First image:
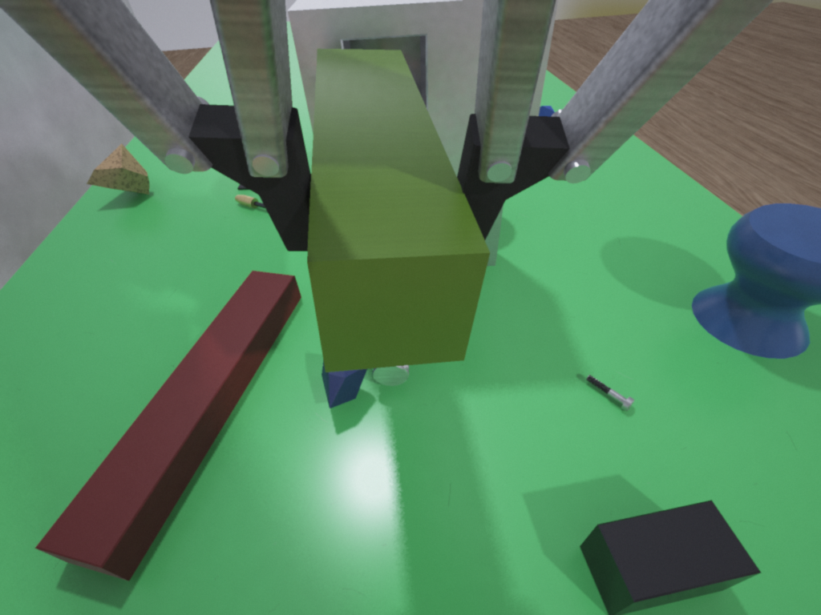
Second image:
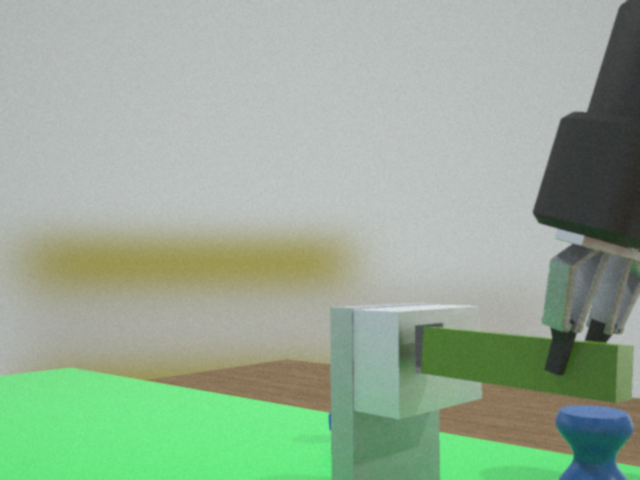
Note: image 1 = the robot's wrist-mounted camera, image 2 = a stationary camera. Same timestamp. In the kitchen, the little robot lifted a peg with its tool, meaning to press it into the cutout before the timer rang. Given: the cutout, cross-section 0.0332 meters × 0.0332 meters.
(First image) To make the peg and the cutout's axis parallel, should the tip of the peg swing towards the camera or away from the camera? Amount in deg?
Away, 1 degree
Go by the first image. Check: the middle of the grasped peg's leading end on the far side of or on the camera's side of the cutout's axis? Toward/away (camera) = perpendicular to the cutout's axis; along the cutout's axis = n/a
Far side
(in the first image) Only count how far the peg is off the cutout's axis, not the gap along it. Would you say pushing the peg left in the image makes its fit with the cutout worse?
Yes
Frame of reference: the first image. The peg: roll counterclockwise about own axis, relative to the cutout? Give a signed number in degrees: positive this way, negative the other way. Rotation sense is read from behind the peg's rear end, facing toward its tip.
-5
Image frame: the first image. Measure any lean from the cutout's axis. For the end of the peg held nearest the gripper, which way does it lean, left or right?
right
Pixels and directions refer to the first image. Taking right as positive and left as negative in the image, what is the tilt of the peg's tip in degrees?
-5°
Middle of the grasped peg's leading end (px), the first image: (361, 93)
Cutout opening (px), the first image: (387, 84)
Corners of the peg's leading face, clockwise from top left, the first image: (317, 48), (400, 50), (398, 132), (325, 132)
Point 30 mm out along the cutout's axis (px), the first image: (388, 108)
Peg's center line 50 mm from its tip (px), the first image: (370, 149)
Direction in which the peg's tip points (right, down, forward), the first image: [-0.14, -0.72, 0.68]
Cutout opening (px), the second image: (429, 347)
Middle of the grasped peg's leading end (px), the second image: (434, 349)
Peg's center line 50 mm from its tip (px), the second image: (501, 358)
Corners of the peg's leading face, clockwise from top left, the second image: (423, 326), (446, 327), (444, 372), (420, 373)
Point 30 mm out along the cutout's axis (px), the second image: (465, 351)
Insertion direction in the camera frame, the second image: [-0.70, 0.03, 0.71]
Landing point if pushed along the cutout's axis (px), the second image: (420, 348)
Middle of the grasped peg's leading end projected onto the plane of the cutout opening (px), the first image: (362, 85)
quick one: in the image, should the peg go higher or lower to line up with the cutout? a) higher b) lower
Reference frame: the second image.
a
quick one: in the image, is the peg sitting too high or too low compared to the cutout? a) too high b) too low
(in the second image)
b
